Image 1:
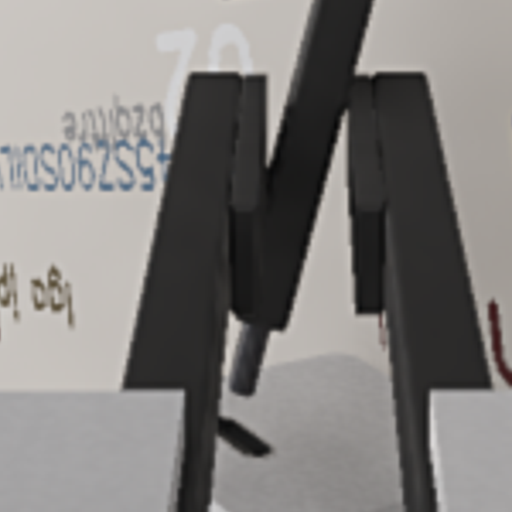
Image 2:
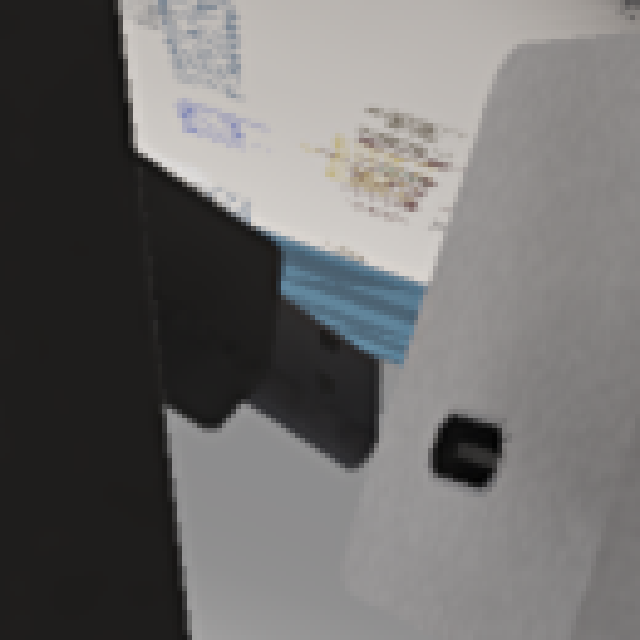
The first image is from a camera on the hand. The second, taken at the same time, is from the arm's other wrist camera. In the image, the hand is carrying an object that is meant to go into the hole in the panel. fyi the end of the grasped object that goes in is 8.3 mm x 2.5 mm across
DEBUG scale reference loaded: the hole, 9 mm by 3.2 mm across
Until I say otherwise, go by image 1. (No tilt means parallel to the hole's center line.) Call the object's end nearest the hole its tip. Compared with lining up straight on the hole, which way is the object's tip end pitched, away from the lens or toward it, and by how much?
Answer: Toward the lens, 8°

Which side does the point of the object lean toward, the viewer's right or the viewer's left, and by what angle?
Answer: The viewer's left, 11°
